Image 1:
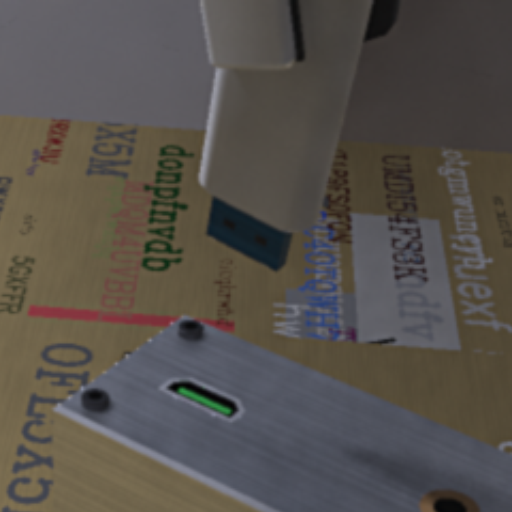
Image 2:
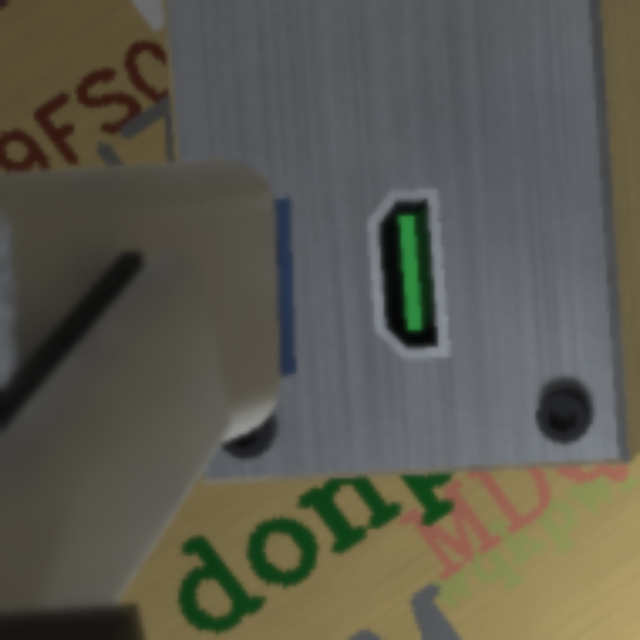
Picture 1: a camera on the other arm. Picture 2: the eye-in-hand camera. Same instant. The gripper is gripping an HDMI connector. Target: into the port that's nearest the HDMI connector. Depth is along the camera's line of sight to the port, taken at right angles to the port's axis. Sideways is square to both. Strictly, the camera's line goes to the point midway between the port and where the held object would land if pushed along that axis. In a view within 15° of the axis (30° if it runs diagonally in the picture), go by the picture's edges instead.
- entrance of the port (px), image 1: (204,397)
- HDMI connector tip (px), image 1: (248,248)
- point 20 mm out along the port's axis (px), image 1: (213,301)
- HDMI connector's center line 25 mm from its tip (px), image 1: (276,108)
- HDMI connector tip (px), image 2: (265,286)
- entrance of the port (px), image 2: (407,274)
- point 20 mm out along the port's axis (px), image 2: (326,323)
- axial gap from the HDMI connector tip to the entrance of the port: 32.4 mm
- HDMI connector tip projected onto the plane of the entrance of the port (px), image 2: (406,212)
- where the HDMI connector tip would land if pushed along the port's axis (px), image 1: (231,410)
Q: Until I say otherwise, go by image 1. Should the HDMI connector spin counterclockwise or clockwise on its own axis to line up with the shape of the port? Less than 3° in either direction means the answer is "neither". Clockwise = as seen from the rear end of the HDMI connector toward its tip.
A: neither
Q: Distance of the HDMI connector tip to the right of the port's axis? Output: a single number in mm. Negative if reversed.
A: 5.0
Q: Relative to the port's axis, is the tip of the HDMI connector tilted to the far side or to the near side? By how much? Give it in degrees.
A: far side, 7°
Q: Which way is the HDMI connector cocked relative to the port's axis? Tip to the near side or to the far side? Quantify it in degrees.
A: far side, 7°
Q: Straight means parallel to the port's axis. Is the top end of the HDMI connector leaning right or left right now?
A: Right
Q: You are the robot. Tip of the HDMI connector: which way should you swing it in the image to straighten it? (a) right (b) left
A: a
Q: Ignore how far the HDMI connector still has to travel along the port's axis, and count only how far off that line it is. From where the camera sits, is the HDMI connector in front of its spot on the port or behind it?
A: in front
